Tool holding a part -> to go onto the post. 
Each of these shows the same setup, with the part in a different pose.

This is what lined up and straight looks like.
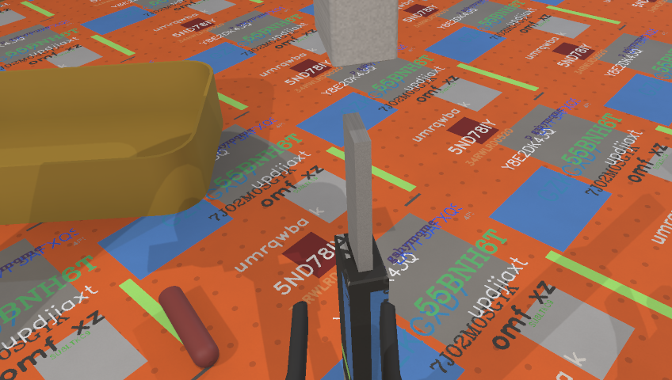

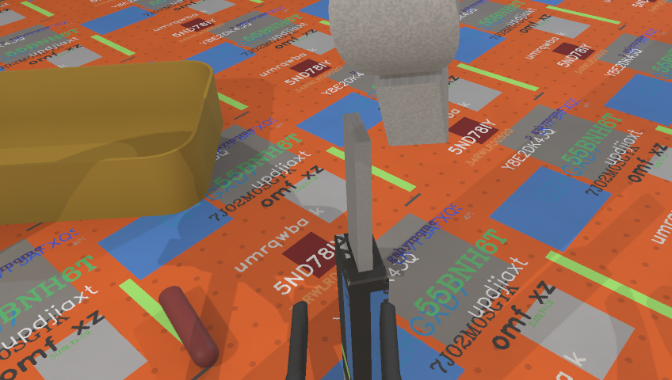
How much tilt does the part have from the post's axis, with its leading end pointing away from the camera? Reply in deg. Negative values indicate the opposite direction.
16.6
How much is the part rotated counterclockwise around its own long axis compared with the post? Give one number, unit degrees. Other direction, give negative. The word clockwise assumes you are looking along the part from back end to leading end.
-19.8
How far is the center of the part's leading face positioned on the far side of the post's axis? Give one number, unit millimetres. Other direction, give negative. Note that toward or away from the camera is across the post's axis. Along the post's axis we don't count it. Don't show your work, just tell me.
2
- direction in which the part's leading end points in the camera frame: [0.22, 0.57, 0.79]

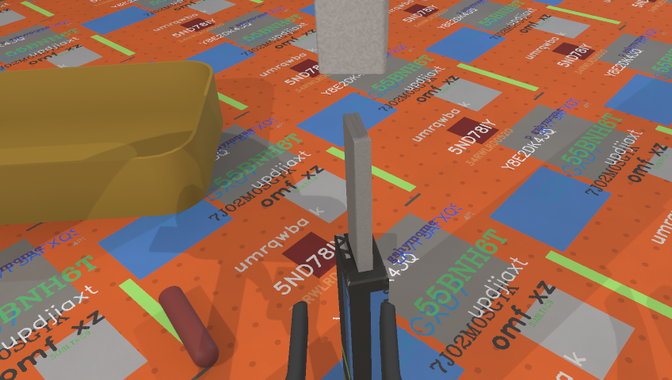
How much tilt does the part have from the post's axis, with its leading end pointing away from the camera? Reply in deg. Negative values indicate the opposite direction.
1.3
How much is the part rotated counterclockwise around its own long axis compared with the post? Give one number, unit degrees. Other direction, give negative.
-16.7
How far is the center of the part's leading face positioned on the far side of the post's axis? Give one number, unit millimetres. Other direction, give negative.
-2
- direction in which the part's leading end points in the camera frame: [0.04, 0.77, 0.64]

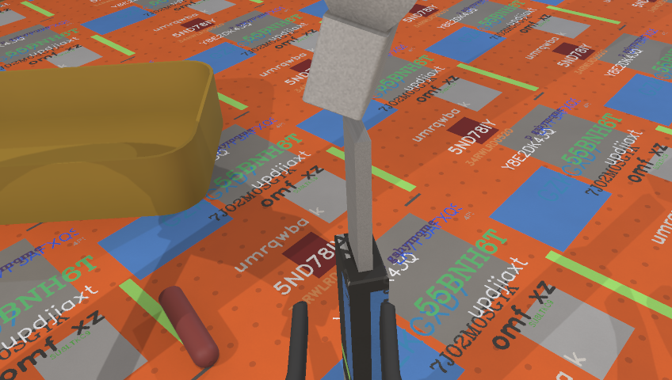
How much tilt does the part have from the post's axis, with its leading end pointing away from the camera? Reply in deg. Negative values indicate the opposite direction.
-3.2
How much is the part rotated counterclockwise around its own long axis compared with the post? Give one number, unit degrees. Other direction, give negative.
-25.5
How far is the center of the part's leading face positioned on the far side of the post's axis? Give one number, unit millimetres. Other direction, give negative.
0
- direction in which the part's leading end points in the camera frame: [-0.25, 0.79, 0.56]

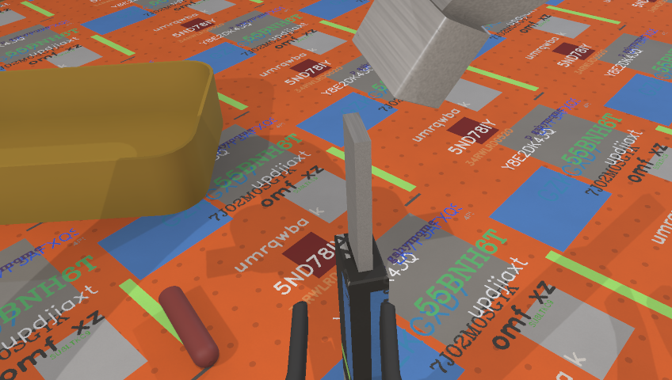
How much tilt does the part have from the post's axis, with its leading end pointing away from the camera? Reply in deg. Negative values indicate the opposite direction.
-3.7
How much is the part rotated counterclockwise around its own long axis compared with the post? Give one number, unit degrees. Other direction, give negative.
14.0
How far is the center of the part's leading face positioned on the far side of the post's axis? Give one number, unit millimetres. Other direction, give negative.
0
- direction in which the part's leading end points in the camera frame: [-0.47, 0.71, 0.52]

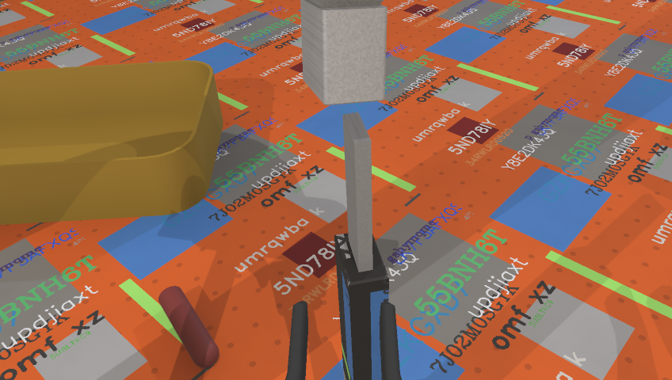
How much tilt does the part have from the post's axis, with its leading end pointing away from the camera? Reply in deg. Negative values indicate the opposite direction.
-13.6
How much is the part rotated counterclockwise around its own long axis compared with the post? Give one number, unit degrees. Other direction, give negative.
3.8
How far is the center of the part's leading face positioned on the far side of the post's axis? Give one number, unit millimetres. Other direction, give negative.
-1
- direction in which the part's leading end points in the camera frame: [0.01, 0.91, 0.42]

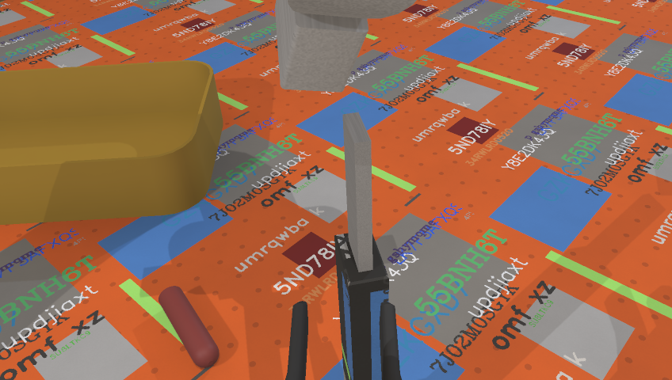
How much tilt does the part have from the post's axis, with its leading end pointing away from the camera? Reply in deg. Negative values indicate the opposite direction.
26.3
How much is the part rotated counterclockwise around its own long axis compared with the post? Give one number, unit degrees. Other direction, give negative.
-3.0
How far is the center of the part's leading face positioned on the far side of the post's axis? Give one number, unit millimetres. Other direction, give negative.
-1
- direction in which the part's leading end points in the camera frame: [-0.23, 0.43, 0.87]

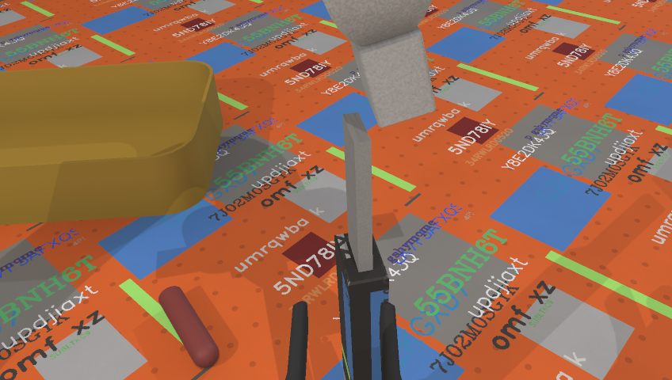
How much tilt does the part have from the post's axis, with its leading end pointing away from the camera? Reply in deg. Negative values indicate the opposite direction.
2.8
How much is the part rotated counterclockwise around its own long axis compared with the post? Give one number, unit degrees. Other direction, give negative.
-2.6
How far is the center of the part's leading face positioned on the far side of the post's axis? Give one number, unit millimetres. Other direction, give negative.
6
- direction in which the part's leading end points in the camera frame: [0.26, 0.73, 0.63]
